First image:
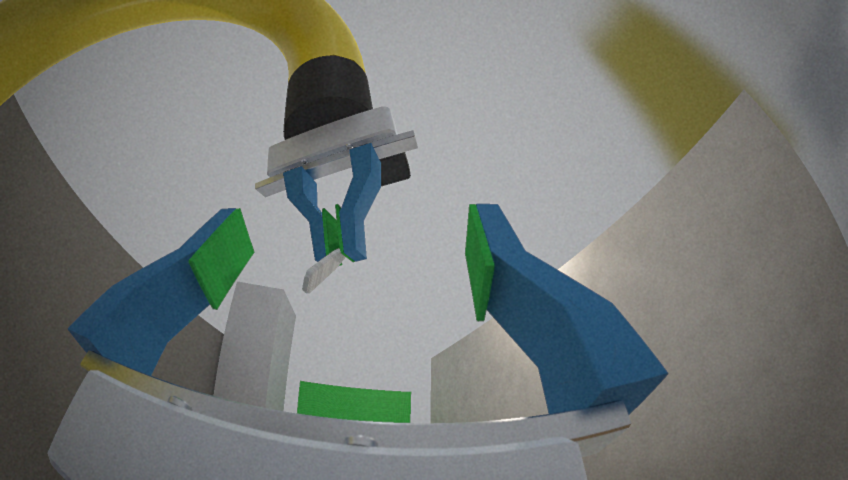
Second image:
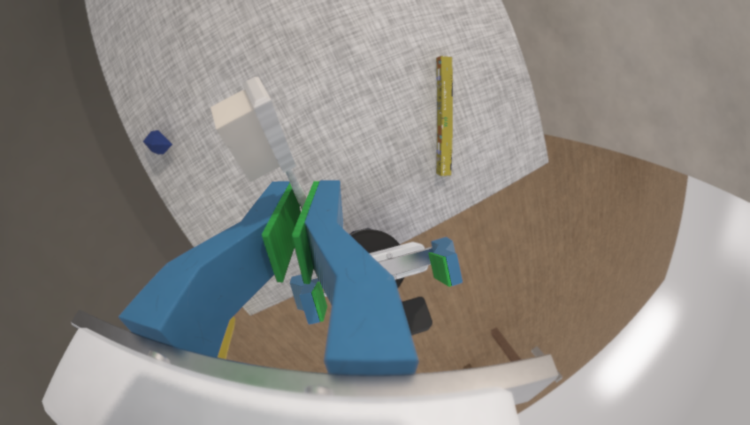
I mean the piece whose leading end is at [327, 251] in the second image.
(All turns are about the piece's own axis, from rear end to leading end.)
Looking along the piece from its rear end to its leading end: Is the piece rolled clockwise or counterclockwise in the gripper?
Counterclockwise
